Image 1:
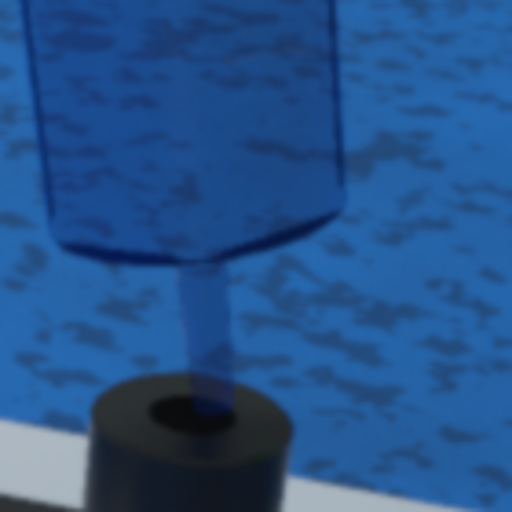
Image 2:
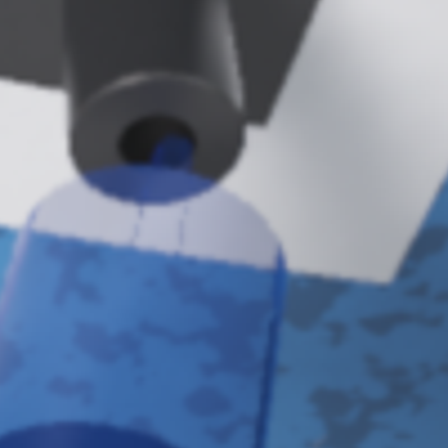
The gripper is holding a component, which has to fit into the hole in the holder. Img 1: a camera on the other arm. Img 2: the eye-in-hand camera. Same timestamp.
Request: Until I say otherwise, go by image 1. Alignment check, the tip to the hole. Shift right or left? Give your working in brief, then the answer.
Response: Tip at (214, 405), hole at (192, 414)
Gap along the axis ≈ 0.9 mm
Pushed straight in, it lands at (212, 416)
Its miss has a component of 20.2 px right
Scale that way ≈ 12.57 px/mm
Offset = 20.2 / 12.57 = 1.6 mm
So: left
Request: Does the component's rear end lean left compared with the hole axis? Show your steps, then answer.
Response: Tip at (214, 405)
20 mm back along its center line: (191, 158)
If it were straight, that would be at (244, 160)
The difference has a component of 52.6 px left
At about 13.45 px/mm, that's 52.6 / 13.45 = 3.9 mm
Its rear end leans asin(3.9 / 20) = 11° that way, so its tip points right
So: yes
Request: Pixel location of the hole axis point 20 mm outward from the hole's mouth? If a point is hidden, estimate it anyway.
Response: (221, 170)
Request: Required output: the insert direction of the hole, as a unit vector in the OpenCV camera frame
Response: [-0.07, 0.82, 0.57]
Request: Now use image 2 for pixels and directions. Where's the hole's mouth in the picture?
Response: (157, 144)
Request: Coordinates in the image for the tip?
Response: (175, 150)
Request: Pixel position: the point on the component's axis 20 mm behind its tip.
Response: (144, 302)
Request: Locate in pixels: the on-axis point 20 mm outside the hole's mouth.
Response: (171, 302)
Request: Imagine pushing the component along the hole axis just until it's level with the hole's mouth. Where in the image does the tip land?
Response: (174, 143)
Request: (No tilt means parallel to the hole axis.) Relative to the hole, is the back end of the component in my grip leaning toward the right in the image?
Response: No
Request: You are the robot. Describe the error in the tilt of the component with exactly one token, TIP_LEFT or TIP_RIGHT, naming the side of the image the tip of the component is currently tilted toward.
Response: TIP_RIGHT
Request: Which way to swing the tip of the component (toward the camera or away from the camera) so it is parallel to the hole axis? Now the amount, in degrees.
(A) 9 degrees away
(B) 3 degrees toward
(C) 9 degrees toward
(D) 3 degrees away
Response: B
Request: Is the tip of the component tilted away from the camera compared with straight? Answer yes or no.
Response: yes
